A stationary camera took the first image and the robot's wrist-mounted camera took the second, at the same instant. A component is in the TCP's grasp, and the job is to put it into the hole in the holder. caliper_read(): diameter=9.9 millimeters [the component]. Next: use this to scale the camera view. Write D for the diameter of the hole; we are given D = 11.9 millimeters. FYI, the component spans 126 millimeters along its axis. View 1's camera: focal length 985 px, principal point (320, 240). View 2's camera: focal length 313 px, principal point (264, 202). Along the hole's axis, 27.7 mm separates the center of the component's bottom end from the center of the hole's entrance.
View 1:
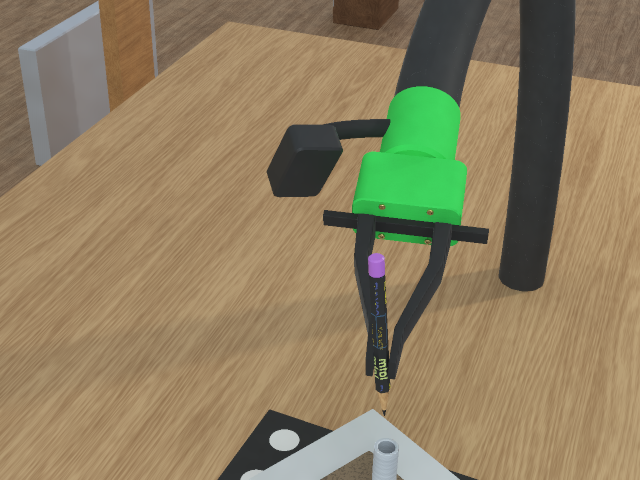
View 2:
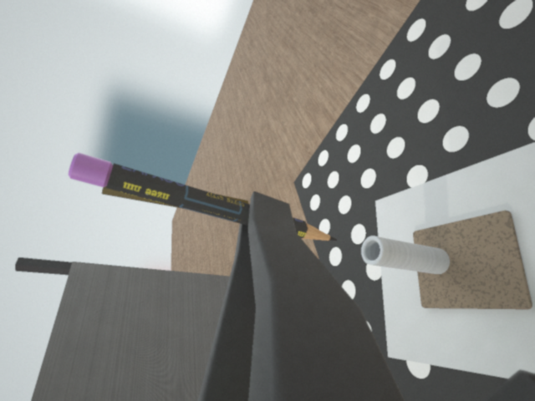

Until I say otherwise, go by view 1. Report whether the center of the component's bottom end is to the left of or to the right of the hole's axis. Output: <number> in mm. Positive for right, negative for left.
-3.0
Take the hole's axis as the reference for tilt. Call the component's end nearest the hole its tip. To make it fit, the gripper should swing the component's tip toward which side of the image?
Left
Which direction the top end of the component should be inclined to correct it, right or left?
It should be inclined to the right.
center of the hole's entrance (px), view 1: (386, 446)
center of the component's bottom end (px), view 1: (384, 415)
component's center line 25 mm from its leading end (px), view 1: (382, 386)
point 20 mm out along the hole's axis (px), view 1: (388, 424)
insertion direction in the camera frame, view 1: [-0.02, 0.84, 0.54]
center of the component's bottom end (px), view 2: (336, 240)
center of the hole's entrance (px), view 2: (371, 250)
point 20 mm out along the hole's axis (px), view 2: (344, 245)
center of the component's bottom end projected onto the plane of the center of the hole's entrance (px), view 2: (374, 246)
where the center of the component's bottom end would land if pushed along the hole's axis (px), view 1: (382, 445)
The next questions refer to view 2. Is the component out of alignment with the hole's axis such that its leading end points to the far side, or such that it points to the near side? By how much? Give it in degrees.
3 deg to the far side
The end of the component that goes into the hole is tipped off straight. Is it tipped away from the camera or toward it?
away
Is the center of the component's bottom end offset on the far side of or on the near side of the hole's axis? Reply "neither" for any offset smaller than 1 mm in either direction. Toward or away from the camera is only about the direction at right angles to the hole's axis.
near side
